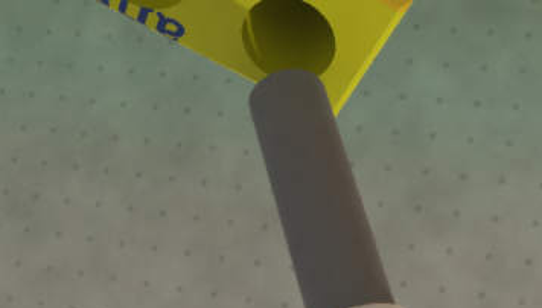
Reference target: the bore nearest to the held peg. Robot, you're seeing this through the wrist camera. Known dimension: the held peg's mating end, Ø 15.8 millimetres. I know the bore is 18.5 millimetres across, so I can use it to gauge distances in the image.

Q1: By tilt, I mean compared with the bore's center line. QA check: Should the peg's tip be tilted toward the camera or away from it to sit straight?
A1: The tip should be tilted 6.2° away from the camera.

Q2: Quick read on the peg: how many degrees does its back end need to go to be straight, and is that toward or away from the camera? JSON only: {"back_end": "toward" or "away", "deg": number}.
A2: {"back_end": "toward", "deg": 6.2}

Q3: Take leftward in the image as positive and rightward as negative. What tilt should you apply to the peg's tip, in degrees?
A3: -20.8°

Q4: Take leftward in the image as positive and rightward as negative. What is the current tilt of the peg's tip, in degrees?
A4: 20.8°

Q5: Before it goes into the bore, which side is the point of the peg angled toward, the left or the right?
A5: It's angled toward the left.

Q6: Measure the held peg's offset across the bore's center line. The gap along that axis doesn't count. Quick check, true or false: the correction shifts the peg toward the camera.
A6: True

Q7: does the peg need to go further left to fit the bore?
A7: yes

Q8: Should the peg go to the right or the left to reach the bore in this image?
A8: The left
